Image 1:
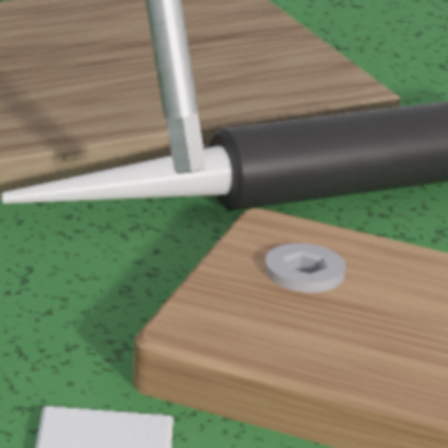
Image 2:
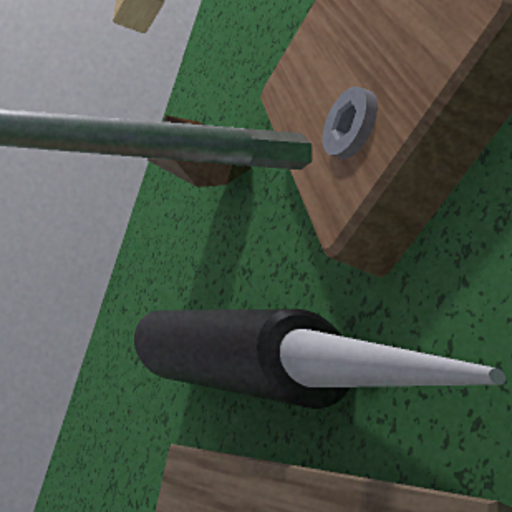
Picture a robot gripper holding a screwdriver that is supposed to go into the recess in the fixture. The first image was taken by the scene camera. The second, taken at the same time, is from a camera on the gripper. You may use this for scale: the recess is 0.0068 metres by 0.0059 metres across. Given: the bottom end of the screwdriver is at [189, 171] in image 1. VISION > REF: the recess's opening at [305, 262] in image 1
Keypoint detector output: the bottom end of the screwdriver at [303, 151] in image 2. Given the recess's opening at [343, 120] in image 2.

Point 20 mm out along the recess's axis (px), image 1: [315, 158]
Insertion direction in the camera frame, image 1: [-0.04, 0.89, 0.45]
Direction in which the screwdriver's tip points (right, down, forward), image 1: [0.16, 0.97, 0.18]
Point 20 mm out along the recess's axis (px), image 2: [234, 80]
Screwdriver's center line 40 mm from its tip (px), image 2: [63, 132]
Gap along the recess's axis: 12.5 mm
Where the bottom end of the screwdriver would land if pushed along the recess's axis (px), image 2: [383, 181]
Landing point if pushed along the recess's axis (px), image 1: [185, 234]
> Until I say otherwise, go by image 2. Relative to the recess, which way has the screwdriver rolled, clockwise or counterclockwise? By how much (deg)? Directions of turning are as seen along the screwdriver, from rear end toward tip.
0°
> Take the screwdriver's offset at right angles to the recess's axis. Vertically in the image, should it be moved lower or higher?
Higher
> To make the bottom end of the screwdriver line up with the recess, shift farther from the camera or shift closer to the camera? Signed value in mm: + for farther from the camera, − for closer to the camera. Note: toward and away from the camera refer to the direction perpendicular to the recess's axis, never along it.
20.7
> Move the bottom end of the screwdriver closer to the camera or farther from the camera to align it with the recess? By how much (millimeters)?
Farther, 20.7 mm
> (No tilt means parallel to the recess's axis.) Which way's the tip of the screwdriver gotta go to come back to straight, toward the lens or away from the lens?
Toward
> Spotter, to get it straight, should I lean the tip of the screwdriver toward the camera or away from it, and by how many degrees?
Toward the camera, 13°
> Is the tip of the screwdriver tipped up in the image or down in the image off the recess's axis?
Up
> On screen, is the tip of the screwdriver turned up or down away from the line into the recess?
up
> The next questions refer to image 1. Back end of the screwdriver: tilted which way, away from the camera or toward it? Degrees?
Away from the camera, 15°
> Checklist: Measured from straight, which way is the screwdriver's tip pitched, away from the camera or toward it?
The tip is pitched 15° toward the camera.
